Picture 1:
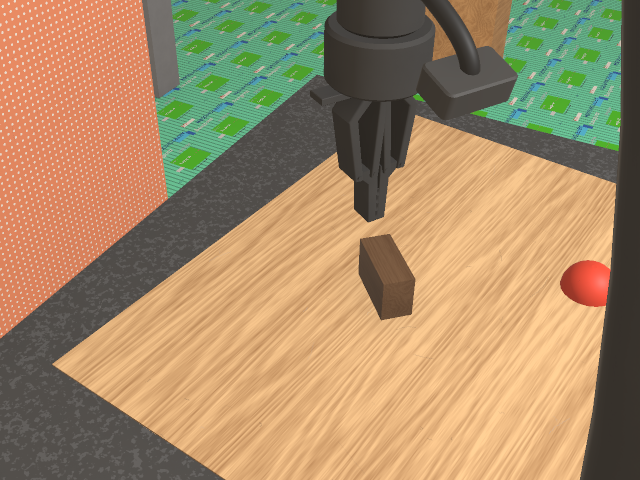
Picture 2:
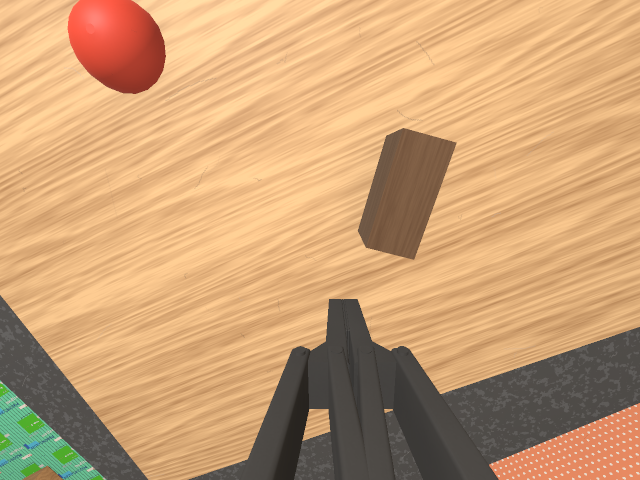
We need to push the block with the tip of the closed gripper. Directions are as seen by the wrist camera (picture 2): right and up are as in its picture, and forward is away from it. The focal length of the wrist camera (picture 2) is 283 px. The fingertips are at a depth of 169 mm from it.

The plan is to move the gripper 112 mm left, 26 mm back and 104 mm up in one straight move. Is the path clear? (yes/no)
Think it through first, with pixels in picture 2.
Path of the gripper's tip: (343, 316) to (125, 125)
Height above the table: 26 mm to 26 mm
Nothing is in the way.
Answer: yes
